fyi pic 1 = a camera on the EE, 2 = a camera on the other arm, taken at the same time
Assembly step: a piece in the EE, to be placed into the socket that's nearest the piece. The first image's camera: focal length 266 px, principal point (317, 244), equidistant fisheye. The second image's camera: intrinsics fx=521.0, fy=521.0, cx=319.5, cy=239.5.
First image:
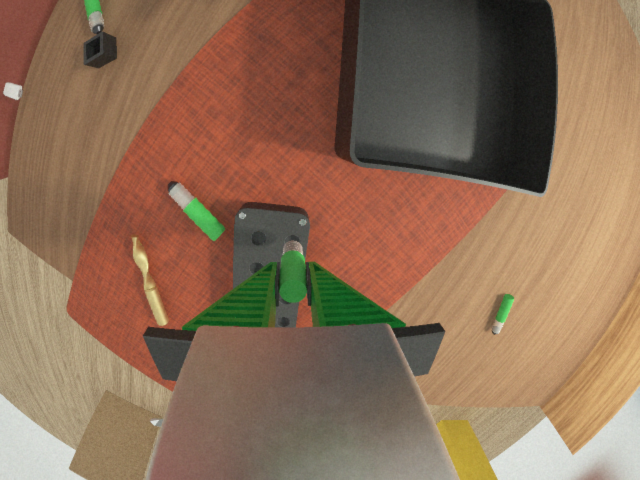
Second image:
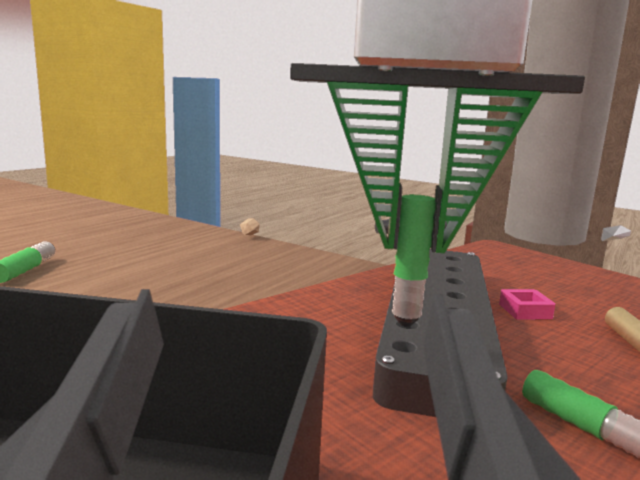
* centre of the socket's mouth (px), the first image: (292, 242)
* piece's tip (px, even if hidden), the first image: (292, 246)
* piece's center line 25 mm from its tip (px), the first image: (292, 263)
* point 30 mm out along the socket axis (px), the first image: (292, 261)
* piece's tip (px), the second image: (405, 324)
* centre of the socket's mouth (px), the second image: (403, 346)
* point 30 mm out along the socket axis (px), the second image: (410, 280)
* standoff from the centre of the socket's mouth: 11 mm
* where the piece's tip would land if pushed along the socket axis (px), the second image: (403, 347)
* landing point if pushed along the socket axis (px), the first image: (292, 240)
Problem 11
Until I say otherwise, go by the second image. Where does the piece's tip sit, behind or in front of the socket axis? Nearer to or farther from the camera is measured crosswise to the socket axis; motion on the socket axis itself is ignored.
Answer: in front
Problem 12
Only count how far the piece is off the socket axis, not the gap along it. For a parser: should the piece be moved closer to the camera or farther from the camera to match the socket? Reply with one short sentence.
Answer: It should be moved farther from the camera.
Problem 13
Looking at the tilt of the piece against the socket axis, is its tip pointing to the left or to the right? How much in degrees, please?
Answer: 0°
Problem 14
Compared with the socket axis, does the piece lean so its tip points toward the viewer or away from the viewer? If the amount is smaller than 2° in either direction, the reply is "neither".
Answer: neither
